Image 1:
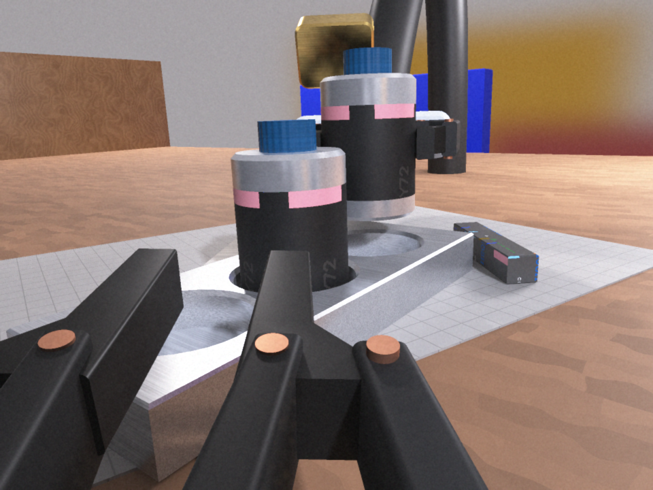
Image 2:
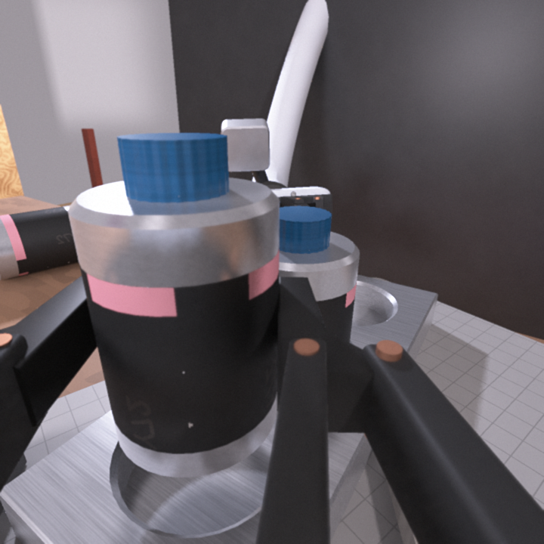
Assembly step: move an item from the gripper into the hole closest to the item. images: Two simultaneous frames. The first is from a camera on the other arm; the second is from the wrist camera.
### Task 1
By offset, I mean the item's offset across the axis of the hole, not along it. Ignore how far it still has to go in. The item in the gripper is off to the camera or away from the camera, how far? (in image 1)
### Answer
Away from the camera, 1 mm.
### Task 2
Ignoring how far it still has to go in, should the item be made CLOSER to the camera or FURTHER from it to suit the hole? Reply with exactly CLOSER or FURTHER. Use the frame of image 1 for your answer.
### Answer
CLOSER
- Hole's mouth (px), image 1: (369, 241)
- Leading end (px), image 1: (369, 212)
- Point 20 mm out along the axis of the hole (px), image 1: (369, 203)
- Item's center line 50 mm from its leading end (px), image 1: (368, 112)
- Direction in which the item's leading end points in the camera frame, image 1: [0.03, 0.97, 0.25]
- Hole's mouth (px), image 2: (204, 445)
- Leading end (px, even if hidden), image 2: (199, 412)
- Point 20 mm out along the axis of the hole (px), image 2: (199, 397)
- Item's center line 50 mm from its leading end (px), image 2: (185, 259)
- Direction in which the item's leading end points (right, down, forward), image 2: [-0.01, 0.92, 0.40]
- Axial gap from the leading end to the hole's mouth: 15 mm
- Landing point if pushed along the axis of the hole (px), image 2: (203, 448)
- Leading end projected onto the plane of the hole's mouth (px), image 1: (369, 240)
